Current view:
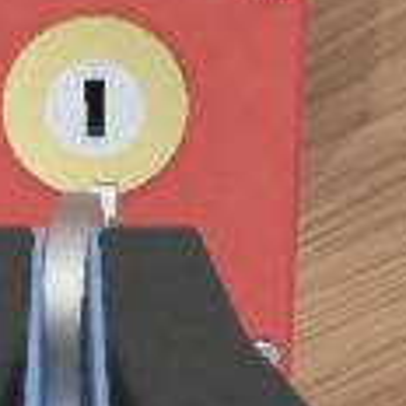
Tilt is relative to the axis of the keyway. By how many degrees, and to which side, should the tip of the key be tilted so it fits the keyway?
6.9° to the left

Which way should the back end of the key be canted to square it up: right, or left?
It should be canted right.

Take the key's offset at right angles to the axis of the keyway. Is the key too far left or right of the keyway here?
right

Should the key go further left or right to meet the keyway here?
left

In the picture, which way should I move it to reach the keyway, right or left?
left
